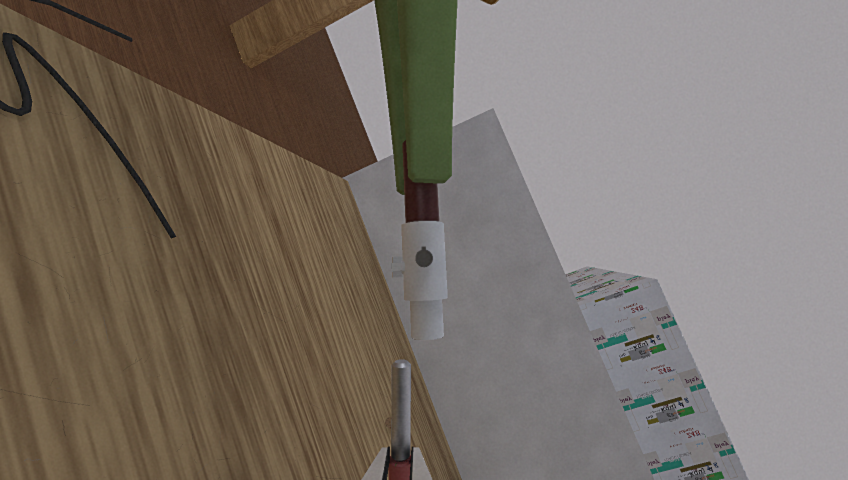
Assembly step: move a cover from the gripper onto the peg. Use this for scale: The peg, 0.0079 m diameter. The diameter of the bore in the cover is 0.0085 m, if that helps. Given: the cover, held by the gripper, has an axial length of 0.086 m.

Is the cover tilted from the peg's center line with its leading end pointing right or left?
Right

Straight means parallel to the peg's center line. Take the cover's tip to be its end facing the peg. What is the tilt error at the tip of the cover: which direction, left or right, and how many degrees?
Right, 3°

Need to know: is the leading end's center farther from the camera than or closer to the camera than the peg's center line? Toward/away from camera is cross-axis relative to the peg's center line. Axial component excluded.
Farther

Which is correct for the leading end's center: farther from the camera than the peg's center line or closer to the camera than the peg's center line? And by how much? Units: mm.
3 mm farther

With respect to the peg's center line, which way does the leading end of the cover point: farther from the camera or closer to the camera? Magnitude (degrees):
2° closer

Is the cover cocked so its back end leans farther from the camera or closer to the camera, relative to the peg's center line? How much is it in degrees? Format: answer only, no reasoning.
2° farther

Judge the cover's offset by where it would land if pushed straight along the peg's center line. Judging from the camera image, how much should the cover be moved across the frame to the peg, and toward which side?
11 mm toward the left

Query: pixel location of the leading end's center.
(427, 336)

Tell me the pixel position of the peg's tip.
(401, 361)

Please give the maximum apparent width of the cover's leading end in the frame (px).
32

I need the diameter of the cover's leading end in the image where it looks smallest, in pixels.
7

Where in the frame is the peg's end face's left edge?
(394, 361)

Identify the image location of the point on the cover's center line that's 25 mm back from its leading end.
(424, 277)

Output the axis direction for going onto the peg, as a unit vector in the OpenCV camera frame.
[0.00, 1.00, -0.08]

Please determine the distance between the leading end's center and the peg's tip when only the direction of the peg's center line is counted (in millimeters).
9

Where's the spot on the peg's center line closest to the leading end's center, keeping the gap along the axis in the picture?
(401, 338)

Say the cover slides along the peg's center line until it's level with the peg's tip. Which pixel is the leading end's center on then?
(427, 358)
